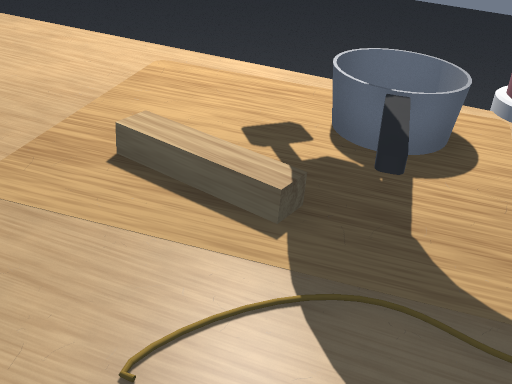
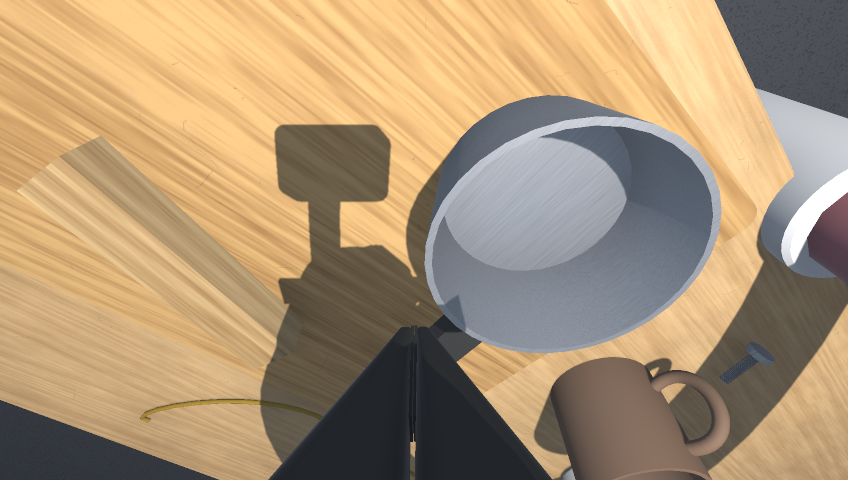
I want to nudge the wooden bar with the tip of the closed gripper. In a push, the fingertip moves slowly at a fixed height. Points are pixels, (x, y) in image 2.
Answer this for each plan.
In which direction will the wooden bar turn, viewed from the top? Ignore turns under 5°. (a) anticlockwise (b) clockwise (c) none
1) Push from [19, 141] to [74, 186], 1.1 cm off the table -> c
